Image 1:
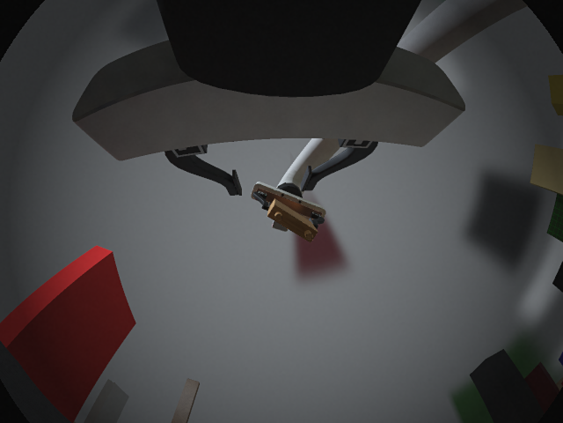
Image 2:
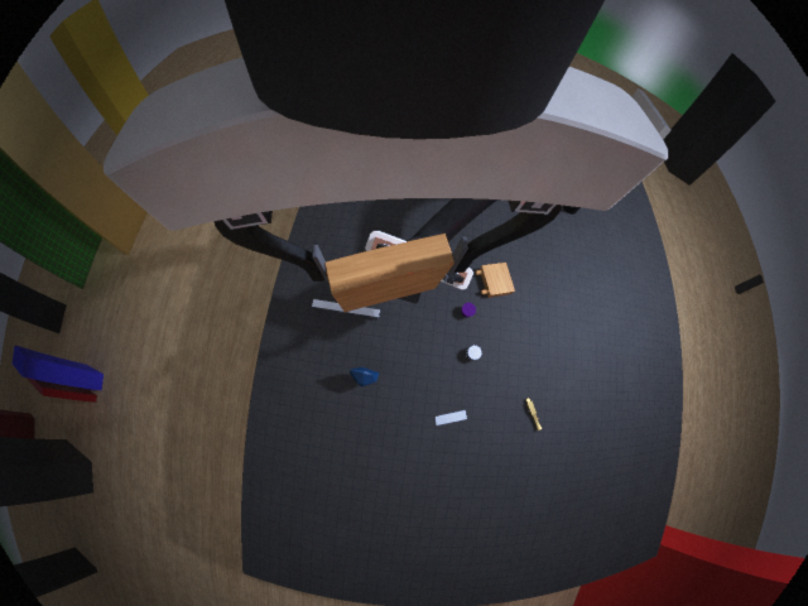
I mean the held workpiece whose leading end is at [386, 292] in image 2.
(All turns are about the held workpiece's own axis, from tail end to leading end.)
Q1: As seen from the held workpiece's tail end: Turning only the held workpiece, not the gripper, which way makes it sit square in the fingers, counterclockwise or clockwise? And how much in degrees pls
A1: 11° clockwise

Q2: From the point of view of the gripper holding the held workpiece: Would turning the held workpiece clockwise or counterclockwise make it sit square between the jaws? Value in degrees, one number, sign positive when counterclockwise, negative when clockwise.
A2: -11

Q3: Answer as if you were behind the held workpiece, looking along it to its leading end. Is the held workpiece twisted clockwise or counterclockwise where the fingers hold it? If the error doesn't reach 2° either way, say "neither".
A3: counterclockwise

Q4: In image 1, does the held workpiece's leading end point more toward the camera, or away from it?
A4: toward
